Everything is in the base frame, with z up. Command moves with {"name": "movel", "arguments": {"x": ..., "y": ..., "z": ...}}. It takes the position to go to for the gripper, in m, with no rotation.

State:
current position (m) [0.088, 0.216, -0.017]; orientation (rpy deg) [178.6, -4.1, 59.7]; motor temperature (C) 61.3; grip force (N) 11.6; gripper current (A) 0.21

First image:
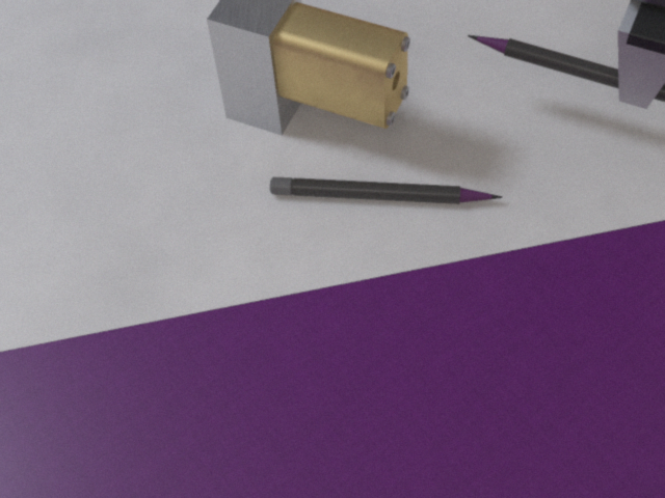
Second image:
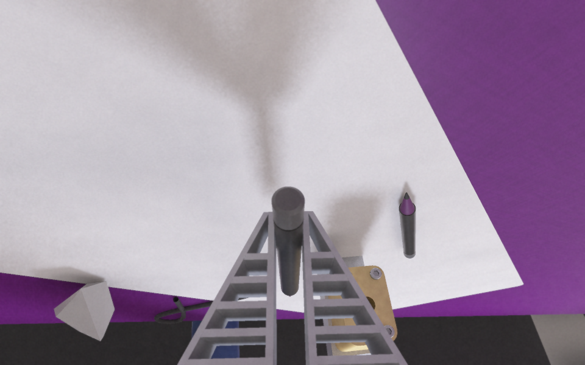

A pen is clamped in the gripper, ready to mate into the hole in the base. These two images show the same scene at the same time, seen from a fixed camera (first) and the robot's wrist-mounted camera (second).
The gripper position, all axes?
[0.088, 0.216, -0.017]
